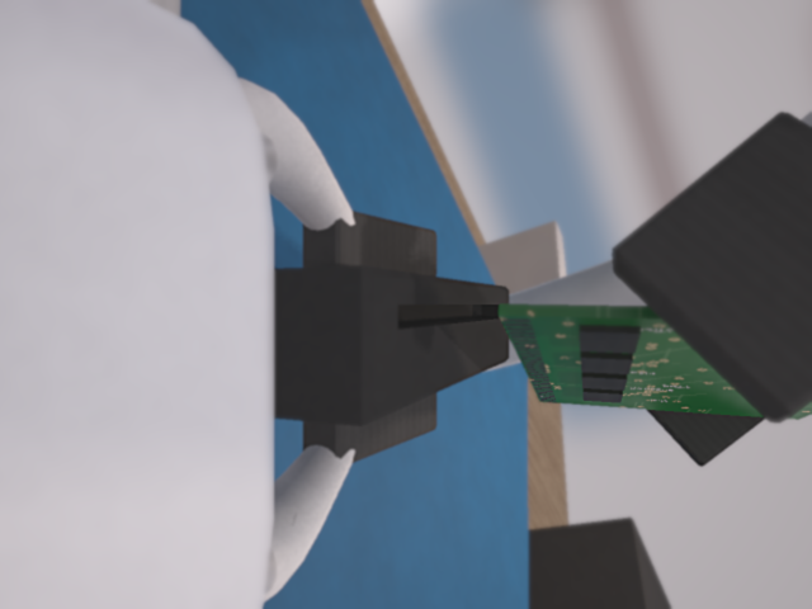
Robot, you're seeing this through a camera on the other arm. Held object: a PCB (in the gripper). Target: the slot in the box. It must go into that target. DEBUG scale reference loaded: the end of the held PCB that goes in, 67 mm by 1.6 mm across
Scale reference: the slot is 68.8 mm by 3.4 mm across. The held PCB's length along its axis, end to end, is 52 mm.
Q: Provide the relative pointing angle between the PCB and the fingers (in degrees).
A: 42°
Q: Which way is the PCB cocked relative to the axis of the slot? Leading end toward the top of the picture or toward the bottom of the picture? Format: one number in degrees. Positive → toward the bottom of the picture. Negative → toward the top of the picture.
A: -1
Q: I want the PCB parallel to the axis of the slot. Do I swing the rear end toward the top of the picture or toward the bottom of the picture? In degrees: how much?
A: up, 1°
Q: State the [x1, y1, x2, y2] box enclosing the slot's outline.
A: [397, 304, 505, 329]
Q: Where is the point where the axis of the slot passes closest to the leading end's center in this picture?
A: (525, 313)
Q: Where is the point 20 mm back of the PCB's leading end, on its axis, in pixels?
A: (643, 373)
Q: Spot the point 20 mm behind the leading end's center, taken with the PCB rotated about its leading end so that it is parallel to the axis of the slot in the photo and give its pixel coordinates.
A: (643, 371)
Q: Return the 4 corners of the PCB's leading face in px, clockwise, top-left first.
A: (499, 306), (539, 394), (538, 401), (499, 318)
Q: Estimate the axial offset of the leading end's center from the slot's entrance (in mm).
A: 11 mm
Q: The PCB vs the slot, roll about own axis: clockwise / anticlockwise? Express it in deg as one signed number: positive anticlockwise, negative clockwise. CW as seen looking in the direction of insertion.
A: -19
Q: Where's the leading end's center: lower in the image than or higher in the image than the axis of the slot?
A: lower
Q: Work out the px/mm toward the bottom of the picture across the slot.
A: 5.3
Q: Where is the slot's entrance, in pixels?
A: (467, 313)
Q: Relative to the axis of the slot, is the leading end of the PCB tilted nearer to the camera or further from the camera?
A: nearer
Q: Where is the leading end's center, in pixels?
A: (524, 367)
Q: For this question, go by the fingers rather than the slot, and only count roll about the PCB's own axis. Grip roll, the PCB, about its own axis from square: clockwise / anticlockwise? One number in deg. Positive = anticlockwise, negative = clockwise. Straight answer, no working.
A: -1
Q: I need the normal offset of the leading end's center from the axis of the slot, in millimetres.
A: 10 mm
